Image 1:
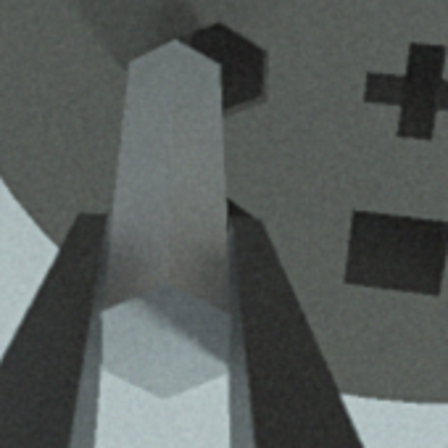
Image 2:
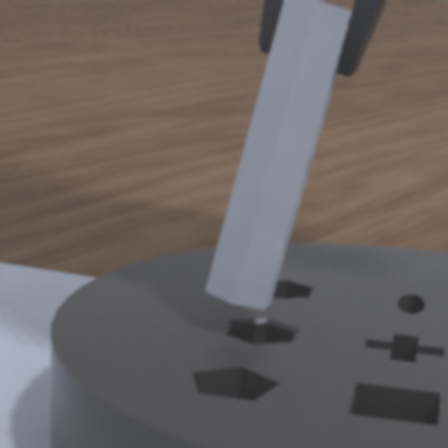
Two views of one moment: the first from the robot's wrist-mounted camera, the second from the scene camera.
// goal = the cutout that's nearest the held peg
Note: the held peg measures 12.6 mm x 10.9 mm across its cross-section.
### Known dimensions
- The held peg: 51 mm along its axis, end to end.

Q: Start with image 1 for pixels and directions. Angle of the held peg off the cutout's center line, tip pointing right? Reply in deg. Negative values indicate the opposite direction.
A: -8
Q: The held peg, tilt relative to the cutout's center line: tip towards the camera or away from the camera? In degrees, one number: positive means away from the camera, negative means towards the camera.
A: 10
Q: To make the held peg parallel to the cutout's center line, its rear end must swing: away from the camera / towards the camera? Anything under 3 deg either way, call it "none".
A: Away
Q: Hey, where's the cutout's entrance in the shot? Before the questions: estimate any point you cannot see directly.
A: (217, 71)
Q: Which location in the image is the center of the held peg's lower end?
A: (173, 87)
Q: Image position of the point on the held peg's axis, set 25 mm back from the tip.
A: (170, 191)
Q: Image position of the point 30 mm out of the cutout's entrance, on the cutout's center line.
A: (167, 218)
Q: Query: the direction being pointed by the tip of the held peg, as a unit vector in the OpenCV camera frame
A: [0.01, -0.54, 0.84]
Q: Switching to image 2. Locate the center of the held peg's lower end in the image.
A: (238, 297)
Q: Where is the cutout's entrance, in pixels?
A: (260, 330)
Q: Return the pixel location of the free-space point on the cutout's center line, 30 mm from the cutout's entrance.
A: (272, 160)
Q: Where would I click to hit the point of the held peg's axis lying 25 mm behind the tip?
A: (277, 157)
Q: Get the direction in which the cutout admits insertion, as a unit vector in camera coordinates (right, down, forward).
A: [-0.06, 0.92, 0.38]
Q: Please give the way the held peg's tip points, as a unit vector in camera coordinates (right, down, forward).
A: [-0.27, 0.92, 0.29]
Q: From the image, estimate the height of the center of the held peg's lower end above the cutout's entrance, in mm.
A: 5.5
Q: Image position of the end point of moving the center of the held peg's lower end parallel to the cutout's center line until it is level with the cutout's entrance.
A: (236, 326)
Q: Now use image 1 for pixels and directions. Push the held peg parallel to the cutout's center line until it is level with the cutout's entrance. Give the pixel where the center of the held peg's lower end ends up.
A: (182, 64)
